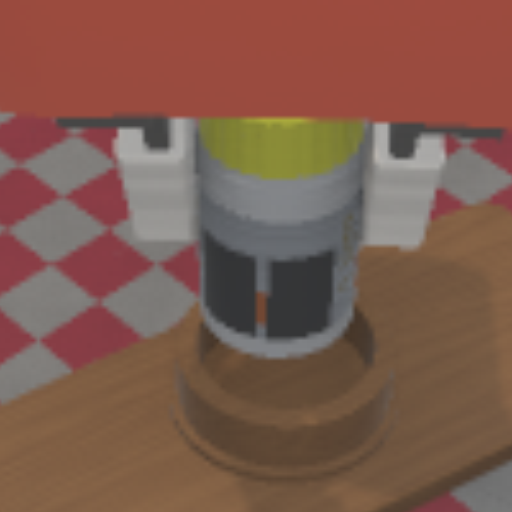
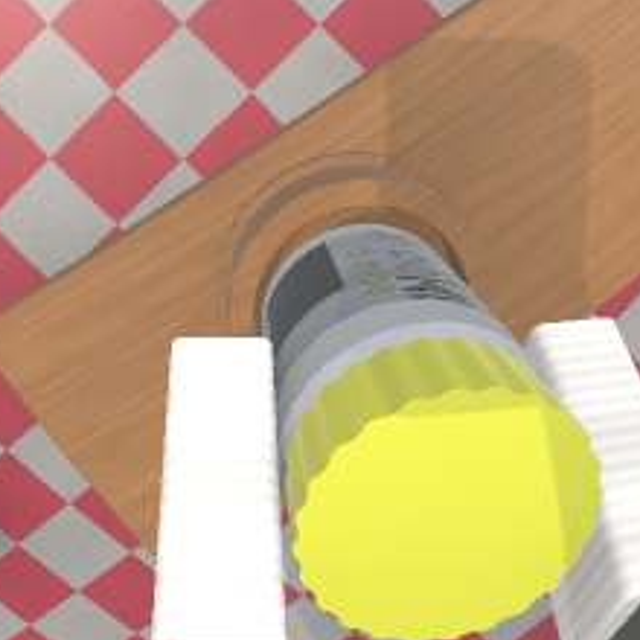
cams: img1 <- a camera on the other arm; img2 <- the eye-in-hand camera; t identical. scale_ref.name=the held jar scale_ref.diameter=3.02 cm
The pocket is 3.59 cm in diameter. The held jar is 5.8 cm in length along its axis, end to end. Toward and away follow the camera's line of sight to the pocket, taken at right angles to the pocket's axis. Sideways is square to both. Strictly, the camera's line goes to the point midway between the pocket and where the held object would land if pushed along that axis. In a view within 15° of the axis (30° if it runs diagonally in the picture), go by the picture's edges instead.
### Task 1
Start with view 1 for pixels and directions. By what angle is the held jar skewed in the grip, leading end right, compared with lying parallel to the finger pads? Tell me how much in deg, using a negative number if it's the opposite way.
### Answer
0.0

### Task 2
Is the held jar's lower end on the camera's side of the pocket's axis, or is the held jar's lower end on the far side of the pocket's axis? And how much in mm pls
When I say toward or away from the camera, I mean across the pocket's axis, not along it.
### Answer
2.0 mm to the far side

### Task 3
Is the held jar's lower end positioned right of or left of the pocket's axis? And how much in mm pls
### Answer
2.0 mm left

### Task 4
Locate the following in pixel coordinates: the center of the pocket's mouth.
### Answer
(286, 342)

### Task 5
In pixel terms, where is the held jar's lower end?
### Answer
(276, 309)

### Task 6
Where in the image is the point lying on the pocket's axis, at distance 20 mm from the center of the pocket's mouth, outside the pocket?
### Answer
(288, 271)

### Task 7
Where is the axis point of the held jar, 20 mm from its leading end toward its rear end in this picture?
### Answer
(278, 235)

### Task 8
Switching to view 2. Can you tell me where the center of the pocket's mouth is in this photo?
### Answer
(363, 310)

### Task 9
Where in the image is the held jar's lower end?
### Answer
(358, 315)

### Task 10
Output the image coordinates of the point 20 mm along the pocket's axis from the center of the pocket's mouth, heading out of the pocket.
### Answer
(386, 357)

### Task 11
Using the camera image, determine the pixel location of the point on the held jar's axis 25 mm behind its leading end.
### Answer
(388, 381)

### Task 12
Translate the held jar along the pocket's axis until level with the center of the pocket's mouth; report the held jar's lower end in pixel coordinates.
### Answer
(351, 299)

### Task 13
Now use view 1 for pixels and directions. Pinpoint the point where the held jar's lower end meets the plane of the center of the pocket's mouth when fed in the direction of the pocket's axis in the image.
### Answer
(276, 335)
